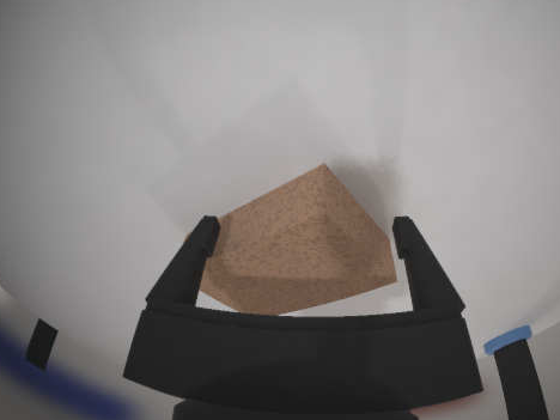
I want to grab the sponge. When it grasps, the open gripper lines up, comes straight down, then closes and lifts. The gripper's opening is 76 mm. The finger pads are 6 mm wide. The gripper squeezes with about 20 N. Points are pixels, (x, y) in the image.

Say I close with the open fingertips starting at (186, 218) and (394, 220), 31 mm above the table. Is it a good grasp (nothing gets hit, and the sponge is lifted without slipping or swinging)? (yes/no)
no
